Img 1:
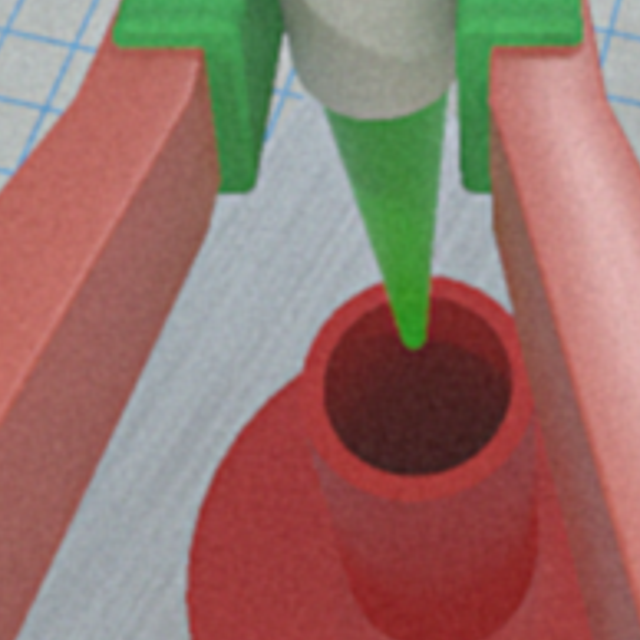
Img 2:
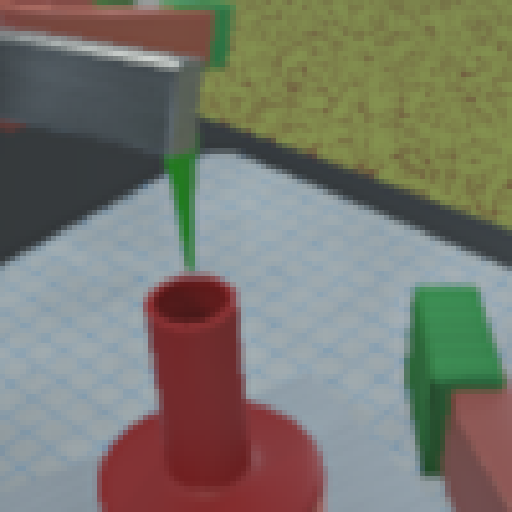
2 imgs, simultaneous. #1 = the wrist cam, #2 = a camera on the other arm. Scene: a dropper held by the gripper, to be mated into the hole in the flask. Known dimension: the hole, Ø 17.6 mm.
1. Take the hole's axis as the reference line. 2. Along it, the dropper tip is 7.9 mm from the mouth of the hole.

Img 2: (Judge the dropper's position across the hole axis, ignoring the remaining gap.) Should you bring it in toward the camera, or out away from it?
In toward the camera
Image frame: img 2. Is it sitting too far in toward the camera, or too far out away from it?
Too far out away from it
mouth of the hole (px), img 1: (417,383)
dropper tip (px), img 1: (414,337)
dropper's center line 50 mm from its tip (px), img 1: (379,42)
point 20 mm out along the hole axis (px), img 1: (405,292)
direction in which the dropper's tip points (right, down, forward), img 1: [-0.01, 0.58, 0.81]
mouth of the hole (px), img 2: (191,300)
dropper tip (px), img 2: (190,269)
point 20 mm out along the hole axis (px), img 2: (183,226)
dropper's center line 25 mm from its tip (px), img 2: (181,172)
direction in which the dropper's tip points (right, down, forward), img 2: [0.05, 0.80, 0.59]
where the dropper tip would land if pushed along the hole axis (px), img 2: (193,297)
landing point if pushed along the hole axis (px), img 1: (418,371)
